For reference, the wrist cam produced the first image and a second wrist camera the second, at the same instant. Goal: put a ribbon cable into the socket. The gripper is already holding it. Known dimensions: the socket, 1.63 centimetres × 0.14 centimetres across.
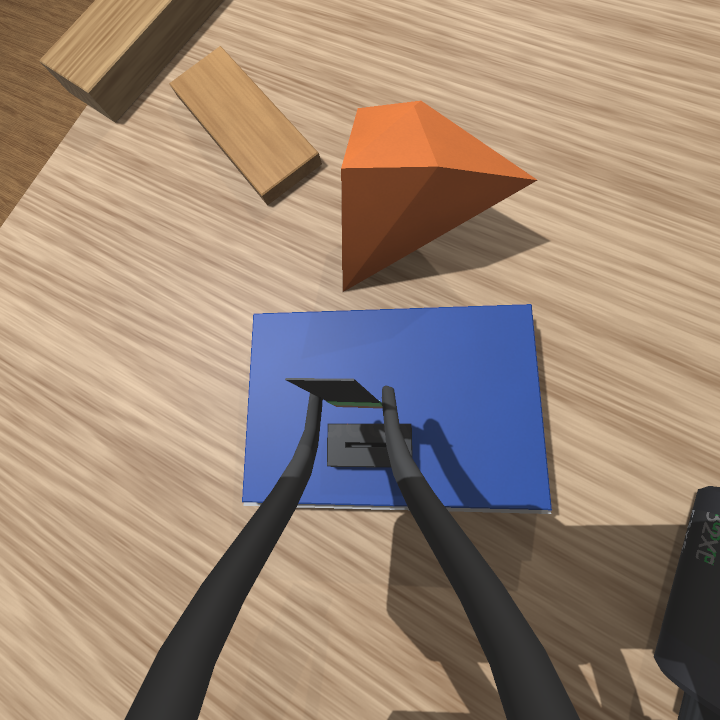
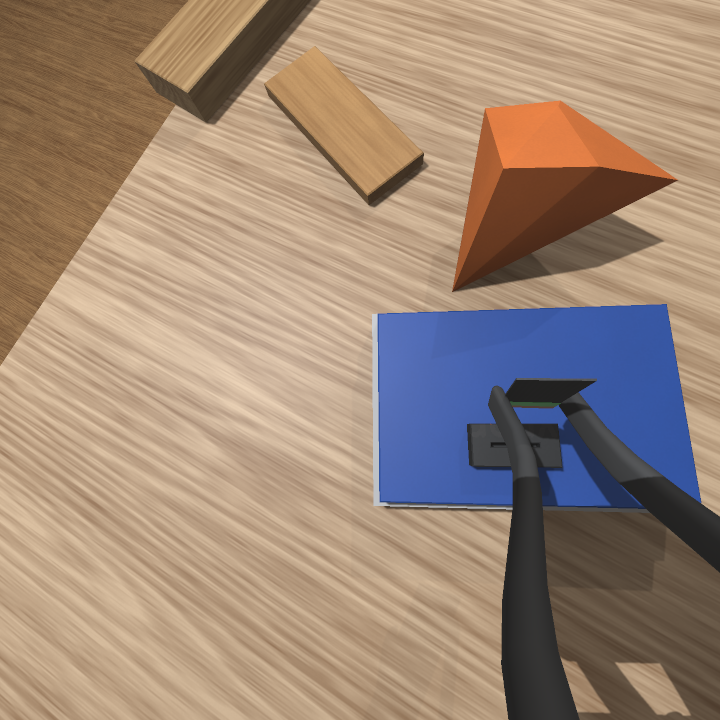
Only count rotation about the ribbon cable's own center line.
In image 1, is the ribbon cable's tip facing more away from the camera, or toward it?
away
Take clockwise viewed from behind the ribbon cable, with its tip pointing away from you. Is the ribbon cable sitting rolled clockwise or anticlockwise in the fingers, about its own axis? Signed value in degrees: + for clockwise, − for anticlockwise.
+4
